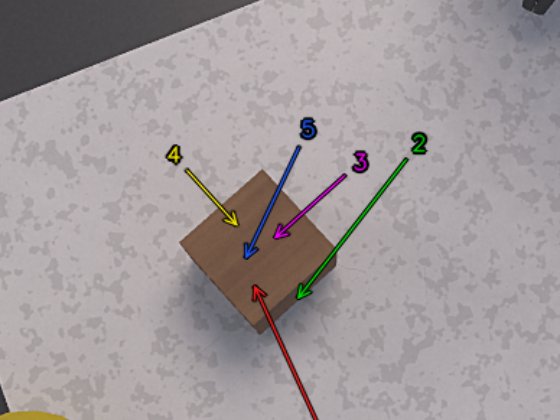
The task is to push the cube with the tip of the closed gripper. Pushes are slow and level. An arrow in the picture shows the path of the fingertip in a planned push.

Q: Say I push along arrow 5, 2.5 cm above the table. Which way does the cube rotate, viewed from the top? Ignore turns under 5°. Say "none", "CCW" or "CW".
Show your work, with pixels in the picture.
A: The push goes from [299, 147] to [246, 257].
In the picture, it goes mostly down.
The center of mass is at [261, 254].
The push's line passes left of the center of mass.
Pushing down, left of the center of mass, turns it counterclockwise.
Answer: CCW
